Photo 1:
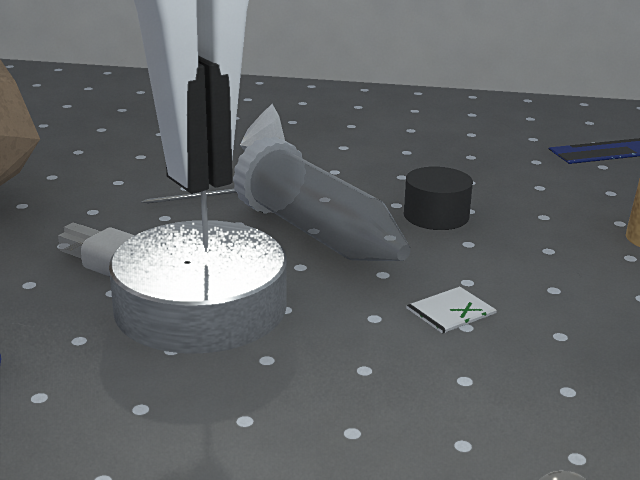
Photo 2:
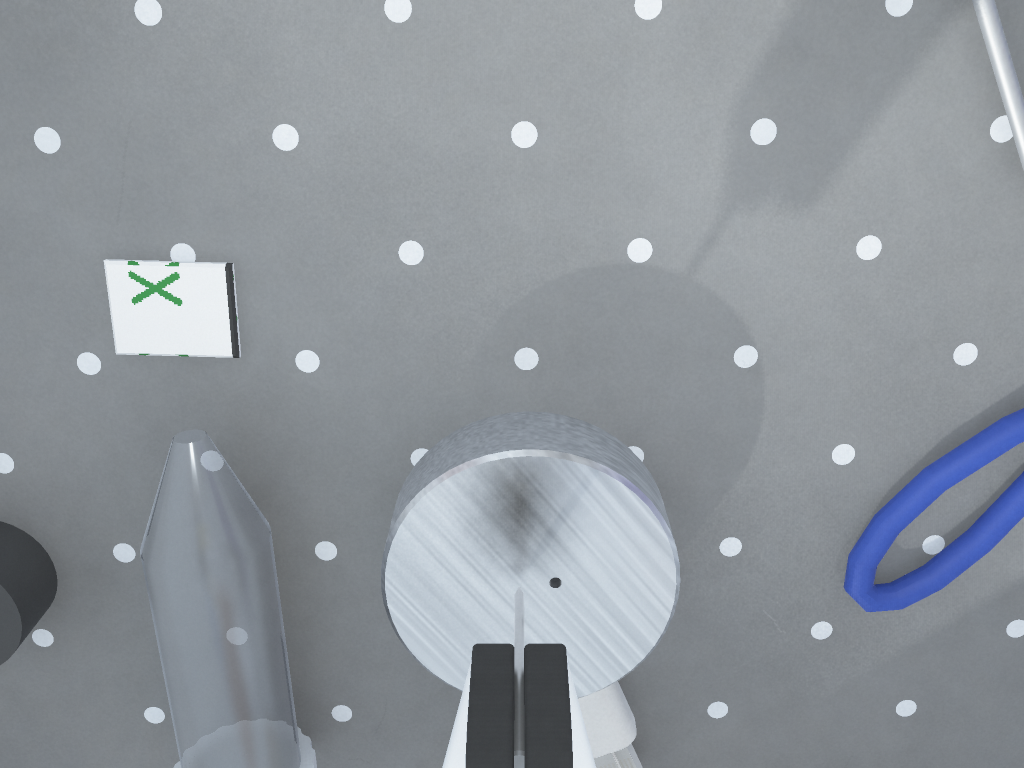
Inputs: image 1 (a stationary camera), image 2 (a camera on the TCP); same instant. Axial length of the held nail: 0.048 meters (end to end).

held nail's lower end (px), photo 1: [206, 252]
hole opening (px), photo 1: [187, 262]
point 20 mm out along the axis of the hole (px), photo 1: [184, 209]
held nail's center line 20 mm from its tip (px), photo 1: [203, 199]
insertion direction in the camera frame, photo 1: [-0.02, 0.89, 0.46]
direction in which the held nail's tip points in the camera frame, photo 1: [-0.02, 0.89, 0.46]
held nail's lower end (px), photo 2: [519, 587]
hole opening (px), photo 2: [555, 582]
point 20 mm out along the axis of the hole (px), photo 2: [559, 644]
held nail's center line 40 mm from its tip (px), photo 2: [519, 728]
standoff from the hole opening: 2 mm
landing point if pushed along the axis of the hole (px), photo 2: [519, 581]
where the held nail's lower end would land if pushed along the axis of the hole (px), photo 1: [206, 257]

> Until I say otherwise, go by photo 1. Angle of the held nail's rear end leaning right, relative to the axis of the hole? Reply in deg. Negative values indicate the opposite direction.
0

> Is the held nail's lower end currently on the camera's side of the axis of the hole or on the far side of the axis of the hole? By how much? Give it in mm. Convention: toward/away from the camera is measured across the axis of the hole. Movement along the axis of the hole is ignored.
far side, 3 mm
